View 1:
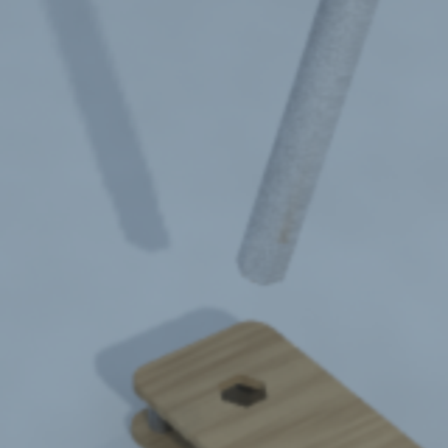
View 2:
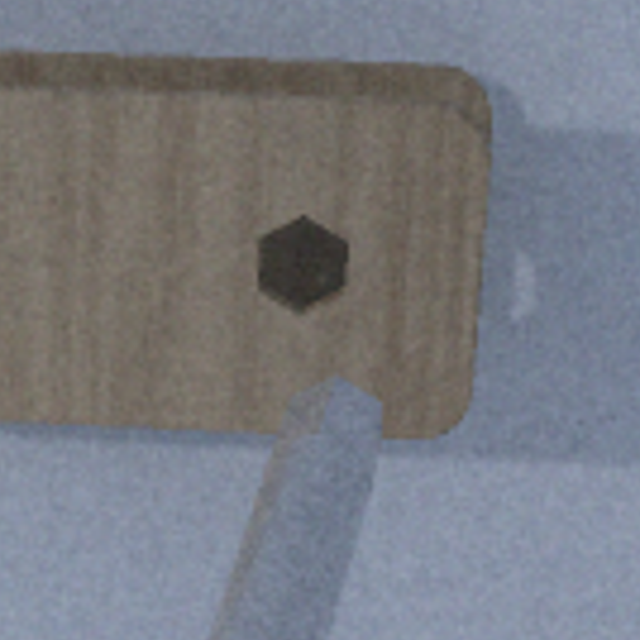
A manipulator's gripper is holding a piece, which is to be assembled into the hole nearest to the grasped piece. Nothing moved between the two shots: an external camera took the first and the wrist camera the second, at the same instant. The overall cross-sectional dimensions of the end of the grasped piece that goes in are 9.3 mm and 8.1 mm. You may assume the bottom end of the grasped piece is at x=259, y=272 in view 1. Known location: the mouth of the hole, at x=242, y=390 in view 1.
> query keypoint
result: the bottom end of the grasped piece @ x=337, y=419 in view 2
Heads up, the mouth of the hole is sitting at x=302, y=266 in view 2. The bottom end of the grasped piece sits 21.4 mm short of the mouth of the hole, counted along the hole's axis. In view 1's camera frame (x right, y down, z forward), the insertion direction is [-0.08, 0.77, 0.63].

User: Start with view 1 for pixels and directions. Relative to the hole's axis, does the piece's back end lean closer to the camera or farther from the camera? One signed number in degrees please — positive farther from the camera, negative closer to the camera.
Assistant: +2
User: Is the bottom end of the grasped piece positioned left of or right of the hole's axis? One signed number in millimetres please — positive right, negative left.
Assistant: +1.3
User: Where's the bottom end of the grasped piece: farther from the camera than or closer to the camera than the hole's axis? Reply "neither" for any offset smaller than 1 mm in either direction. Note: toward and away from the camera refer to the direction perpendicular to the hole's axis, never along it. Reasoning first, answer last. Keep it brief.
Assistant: View 1: leading end at x=259, y=272, hole at x=242, y=390
View 2: leading end at x=337, y=419, hole at x=302, y=266
Let g be the gap along the axis, d the offset away from view 1's camera, and s the offset to the right in view 1
s ≈ 1.3 mm
In view 1 it looks 21.3 mm out along the axis: 0.78 g + 0.63 d = 21.3
In view 2 it looks 5.5 mm across the axis (right is positive): 0.84 d - 0.54 s = 5.5
Solving: g = 21.3 mm, d = 7.4 mm
So: farther
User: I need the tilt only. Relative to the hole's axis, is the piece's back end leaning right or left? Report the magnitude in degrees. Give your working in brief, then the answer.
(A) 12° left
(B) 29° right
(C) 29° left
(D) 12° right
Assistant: Leading end at x=259, y=272
50 mm back along its center line: x=338, y=34
If it were straight, that would be at x=277, y=28
The difference has a component of 61.1 px right
At about 6.04 px/mm, that's 61.1 / 6.04 = 10.1 mm
Its back end leans asin(10.1 / 50) = 12° that way, so its leading end points left
So: D
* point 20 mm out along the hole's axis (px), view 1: x=249, y=302
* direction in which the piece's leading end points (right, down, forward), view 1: [-0.28, 0.76, 0.58]
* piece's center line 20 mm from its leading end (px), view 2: x=296, y=550
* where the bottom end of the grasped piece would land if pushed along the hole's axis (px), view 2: x=349, y=330
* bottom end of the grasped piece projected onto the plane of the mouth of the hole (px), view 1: x=252, y=365
